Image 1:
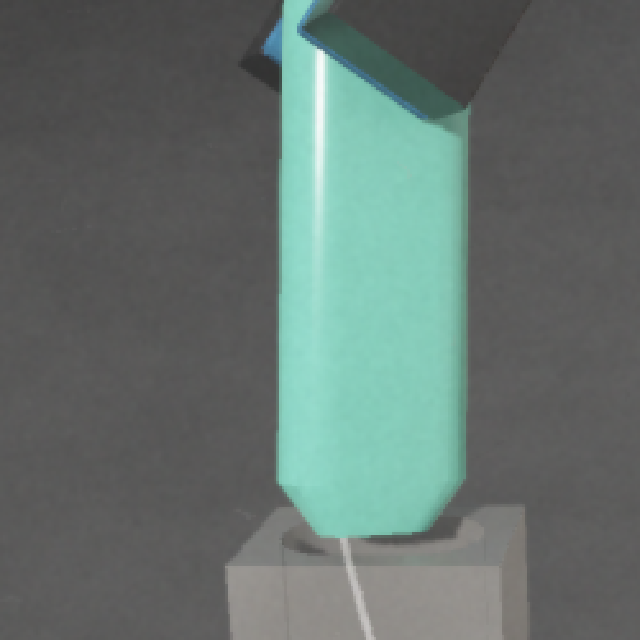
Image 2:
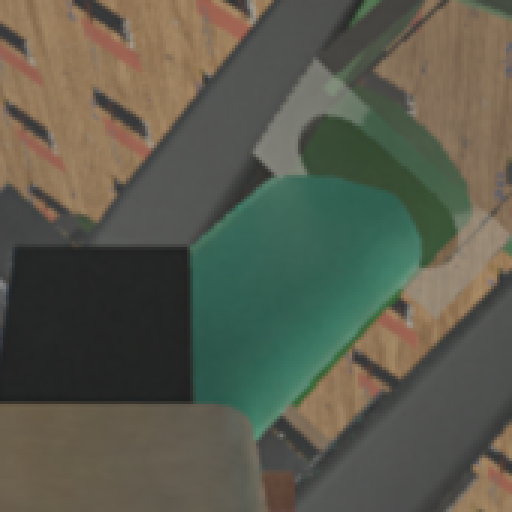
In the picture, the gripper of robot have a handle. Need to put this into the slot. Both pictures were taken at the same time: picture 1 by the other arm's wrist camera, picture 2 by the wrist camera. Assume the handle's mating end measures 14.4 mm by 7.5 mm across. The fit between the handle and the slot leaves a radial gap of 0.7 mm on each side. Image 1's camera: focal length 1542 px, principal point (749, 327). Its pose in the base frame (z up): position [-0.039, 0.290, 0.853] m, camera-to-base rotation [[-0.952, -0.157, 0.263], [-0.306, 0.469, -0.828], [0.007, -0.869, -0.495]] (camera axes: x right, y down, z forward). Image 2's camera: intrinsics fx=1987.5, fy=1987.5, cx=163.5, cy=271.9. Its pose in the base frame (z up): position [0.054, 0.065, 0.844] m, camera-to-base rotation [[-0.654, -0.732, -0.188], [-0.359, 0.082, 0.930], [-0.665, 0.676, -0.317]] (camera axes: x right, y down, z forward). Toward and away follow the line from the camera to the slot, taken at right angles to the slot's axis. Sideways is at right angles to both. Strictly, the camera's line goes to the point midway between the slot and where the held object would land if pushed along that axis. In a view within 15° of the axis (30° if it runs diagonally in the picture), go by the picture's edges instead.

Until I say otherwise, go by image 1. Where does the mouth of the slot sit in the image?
(383, 534)
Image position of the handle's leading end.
(373, 531)
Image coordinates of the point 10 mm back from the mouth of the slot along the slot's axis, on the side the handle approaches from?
(376, 412)
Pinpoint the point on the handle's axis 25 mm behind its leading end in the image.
(376, 209)
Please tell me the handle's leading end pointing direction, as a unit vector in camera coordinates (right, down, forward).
[-0.01, 1.00, -0.01]
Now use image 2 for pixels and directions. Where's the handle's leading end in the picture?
(358, 208)
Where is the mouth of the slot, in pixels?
(376, 192)
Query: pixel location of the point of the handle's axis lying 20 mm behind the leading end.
(239, 321)
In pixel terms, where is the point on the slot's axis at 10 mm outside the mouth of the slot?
(306, 261)
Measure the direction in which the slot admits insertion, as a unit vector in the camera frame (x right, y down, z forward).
[0.60, -0.55, 0.58]
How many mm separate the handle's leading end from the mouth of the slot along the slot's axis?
0.9 mm
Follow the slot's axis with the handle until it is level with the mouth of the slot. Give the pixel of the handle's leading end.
(364, 202)
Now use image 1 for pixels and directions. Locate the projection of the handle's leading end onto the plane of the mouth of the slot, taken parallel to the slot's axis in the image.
(374, 542)
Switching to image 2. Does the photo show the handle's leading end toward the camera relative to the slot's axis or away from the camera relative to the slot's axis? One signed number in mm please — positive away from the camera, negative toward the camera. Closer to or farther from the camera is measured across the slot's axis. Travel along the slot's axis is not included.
1.9
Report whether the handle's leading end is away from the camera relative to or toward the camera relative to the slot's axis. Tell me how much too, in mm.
away, 1.9 mm
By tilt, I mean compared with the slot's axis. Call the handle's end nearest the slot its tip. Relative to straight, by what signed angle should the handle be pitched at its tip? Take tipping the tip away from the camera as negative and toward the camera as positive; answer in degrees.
+13°
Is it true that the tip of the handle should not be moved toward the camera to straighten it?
No
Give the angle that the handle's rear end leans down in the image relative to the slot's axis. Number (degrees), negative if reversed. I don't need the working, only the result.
-1
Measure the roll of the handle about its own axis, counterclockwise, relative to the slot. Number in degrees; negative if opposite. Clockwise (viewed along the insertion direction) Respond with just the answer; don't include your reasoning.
31
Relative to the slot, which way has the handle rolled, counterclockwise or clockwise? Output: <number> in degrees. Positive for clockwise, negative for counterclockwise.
-31
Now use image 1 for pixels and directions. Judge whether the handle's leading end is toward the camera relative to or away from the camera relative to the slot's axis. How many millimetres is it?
toward, 1.8 mm
